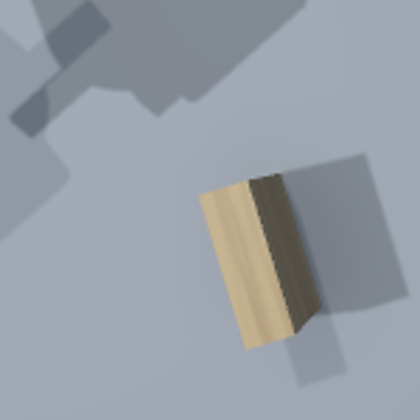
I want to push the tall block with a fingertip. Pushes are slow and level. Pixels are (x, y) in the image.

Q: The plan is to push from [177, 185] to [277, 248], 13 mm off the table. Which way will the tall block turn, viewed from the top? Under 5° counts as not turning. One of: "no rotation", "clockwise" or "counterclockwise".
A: clockwise
